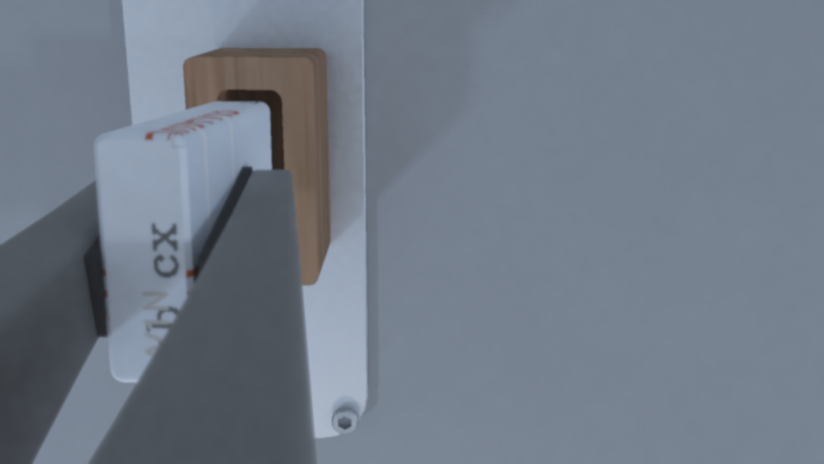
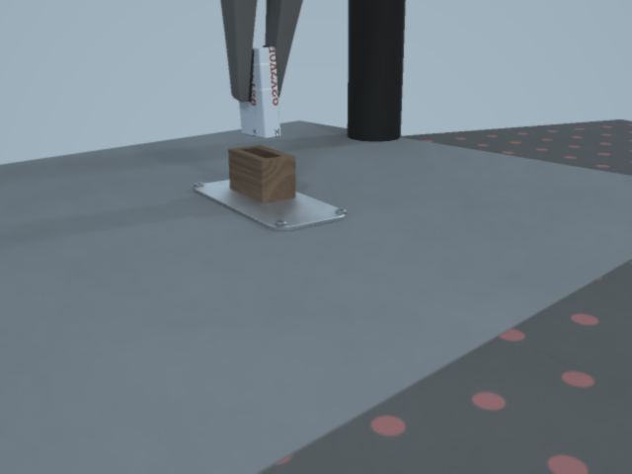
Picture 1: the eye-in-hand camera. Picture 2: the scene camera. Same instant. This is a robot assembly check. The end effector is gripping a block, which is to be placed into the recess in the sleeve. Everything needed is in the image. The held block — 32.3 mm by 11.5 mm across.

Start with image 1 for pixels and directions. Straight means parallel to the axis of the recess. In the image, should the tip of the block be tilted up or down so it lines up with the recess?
up
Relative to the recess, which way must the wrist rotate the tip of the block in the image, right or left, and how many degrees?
Left, 2 degrees
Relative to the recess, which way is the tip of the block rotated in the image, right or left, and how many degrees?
Right, 2 degrees
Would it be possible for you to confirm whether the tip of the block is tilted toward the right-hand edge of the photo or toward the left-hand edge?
It is tilted toward the right-hand edge.
